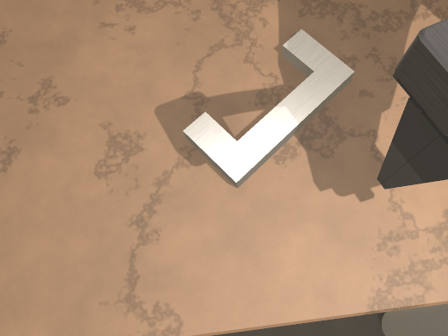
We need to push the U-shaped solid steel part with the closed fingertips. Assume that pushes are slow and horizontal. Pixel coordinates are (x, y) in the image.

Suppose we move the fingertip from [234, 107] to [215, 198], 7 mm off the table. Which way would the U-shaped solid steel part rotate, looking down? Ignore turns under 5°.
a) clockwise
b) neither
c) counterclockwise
c
